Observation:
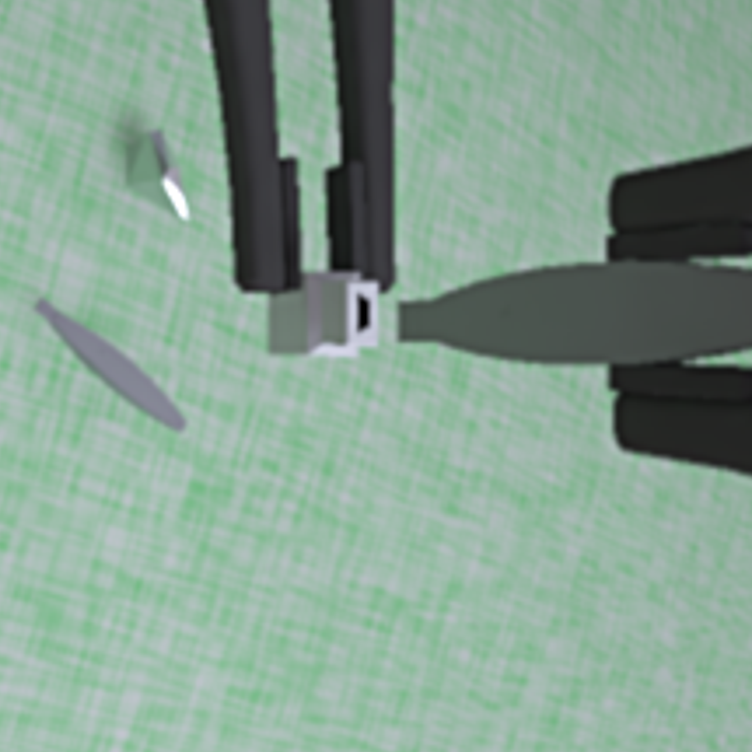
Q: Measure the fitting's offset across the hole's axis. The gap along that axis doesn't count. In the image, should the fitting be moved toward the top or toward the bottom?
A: Top
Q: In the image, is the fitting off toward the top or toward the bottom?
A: Bottom
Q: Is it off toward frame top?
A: No
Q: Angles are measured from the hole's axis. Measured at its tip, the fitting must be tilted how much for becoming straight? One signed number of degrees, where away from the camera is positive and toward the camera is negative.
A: +2°
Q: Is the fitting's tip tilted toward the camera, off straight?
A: Yes.
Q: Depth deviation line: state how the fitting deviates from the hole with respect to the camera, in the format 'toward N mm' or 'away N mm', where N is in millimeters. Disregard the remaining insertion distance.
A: toward 5.7 mm
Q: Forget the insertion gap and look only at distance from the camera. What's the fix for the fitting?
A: Move it away from the camera.
